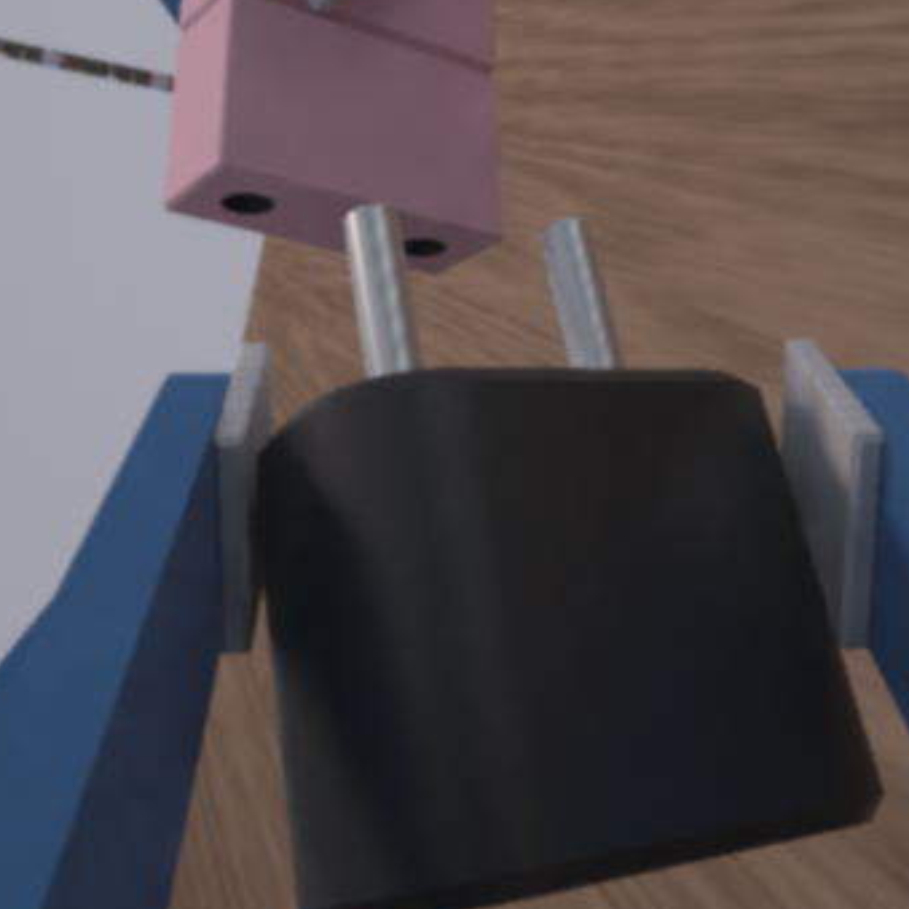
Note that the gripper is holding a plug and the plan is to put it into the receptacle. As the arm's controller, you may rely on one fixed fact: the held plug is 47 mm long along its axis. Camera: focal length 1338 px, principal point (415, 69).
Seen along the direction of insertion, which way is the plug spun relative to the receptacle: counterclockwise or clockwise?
It's spun counterclockwise.
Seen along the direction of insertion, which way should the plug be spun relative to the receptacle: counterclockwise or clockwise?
It should be spun clockwise.
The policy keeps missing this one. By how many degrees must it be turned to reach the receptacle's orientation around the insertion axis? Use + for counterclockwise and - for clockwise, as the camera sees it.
-6.4°
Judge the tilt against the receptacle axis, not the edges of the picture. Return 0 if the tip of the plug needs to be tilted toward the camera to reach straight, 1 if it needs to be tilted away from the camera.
0
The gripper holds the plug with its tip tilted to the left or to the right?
The tip is tilted to the left.
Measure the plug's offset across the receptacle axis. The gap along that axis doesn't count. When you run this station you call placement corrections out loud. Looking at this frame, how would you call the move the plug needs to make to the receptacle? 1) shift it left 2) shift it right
1
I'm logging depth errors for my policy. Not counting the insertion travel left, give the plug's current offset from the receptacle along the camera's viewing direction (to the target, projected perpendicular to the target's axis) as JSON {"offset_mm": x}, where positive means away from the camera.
{"offset_mm": -13}
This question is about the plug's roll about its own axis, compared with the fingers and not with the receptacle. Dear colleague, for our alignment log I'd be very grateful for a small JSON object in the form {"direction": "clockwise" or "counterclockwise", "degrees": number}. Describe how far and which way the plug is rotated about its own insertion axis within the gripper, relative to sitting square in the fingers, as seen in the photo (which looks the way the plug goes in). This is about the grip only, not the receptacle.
{"direction": "clockwise", "degrees": 28.1}
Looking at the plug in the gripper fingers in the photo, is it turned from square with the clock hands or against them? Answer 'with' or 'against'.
with
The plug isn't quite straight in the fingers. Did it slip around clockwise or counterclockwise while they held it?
It slipped around clockwise, 28.1 degrees.
